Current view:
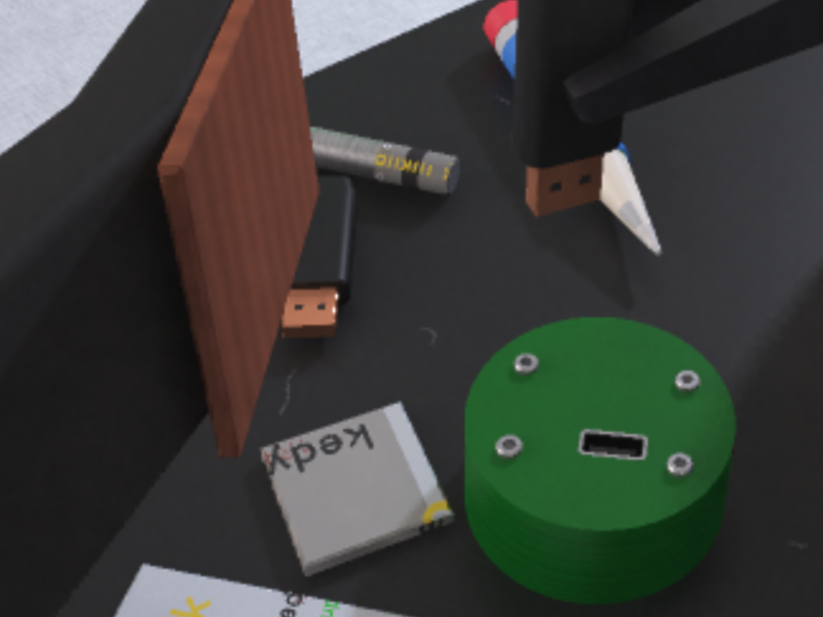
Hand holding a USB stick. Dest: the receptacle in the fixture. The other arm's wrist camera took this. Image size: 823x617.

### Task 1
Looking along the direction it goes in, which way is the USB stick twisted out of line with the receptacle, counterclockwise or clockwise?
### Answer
It's twisted 32° counterclockwise out of line.
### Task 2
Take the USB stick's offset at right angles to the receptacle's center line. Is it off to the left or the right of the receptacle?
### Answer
left
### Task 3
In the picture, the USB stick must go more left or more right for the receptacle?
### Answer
More right
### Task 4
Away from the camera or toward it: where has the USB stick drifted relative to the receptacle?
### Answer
Toward it
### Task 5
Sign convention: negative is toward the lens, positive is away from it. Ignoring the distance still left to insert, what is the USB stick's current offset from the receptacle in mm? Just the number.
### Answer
-15.4
